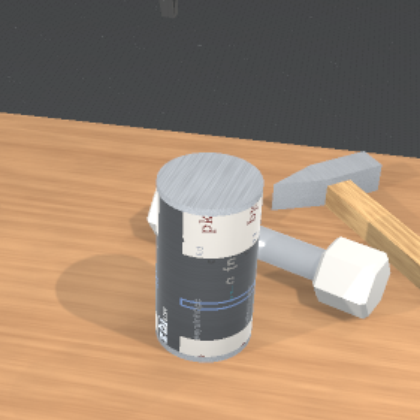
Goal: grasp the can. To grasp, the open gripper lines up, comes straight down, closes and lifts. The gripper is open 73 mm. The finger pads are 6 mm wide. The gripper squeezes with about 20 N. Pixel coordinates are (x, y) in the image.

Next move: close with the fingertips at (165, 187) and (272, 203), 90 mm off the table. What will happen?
It slips out as the fingers close.
